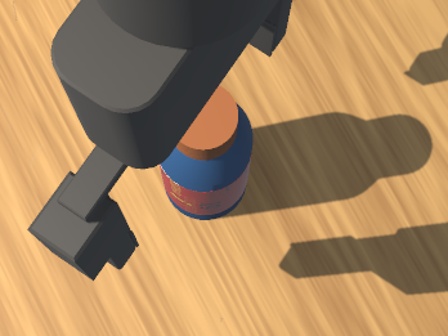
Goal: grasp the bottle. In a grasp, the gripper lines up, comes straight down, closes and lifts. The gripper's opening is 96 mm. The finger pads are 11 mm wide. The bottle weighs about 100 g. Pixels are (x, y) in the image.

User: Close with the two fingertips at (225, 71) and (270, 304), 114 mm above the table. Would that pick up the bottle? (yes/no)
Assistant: no
